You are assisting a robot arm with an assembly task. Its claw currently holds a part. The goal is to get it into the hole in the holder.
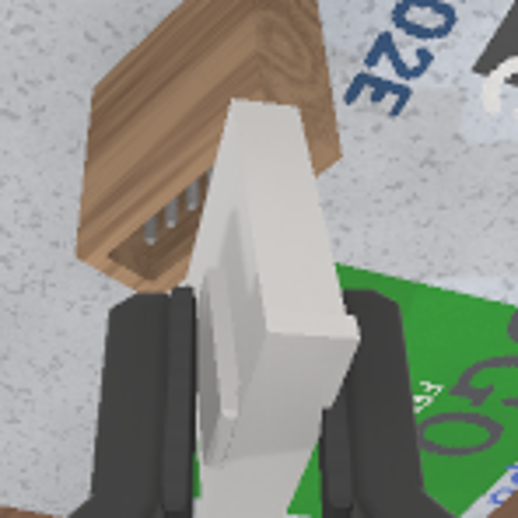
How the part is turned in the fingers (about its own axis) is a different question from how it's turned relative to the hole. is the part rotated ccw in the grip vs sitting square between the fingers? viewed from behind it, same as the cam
no
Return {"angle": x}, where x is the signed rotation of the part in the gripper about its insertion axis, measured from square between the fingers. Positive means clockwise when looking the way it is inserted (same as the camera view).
{"angle": 13}
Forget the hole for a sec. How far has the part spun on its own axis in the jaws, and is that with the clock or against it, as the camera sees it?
13 degrees with the clock
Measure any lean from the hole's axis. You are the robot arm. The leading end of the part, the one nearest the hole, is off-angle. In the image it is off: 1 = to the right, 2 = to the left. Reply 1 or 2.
2
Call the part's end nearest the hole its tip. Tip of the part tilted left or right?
Left
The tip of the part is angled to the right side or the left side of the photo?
It is angled to the left side.
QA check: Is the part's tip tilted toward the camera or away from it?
The tip is tilted 4° away from the camera.
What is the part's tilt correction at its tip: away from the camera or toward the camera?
The tip needs 4° toward the camera.
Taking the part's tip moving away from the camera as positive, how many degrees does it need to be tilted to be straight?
-4°
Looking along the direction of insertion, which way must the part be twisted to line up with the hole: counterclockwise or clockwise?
clockwise
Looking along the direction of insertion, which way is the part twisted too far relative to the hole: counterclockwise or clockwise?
counterclockwise
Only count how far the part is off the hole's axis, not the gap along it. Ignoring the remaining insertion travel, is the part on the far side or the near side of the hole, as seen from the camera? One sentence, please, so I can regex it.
It is on the near side.
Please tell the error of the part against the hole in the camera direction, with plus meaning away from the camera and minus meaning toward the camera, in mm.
-3.4 mm
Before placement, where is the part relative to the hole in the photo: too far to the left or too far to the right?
It's too far to the right.
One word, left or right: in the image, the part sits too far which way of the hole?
right
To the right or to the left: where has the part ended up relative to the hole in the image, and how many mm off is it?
To the right, 3.0 mm
